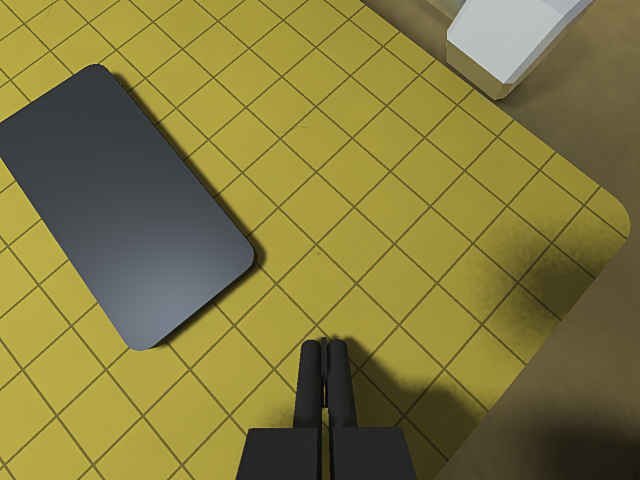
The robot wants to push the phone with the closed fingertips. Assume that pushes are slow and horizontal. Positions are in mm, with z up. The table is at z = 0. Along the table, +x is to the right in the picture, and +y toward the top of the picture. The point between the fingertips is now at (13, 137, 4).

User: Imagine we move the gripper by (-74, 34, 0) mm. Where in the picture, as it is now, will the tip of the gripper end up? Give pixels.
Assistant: (163, 276)

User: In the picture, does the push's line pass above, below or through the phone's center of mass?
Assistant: Below it

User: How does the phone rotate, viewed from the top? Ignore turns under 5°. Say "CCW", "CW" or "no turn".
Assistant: CW
